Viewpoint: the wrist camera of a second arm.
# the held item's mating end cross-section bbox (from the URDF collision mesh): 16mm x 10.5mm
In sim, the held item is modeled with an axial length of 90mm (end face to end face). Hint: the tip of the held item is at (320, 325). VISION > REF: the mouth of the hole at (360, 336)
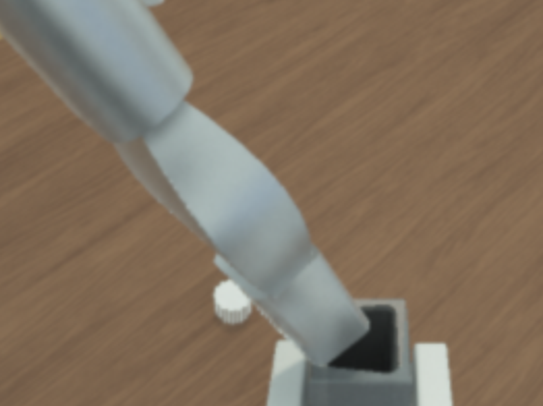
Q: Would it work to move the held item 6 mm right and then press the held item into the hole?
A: Not yet. Tilt the held item's tail end 24 deg right and 15 deg away from the camera, pivoting on its tip. Twist it 37 deg clockwise, as seen from its tail end. Then make that move, and slide it straight in.

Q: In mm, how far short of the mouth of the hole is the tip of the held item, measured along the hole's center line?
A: 3 mm

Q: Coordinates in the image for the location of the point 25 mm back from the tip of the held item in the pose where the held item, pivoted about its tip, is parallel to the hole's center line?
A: (313, 175)

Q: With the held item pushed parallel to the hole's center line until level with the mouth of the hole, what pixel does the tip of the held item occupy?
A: (321, 338)
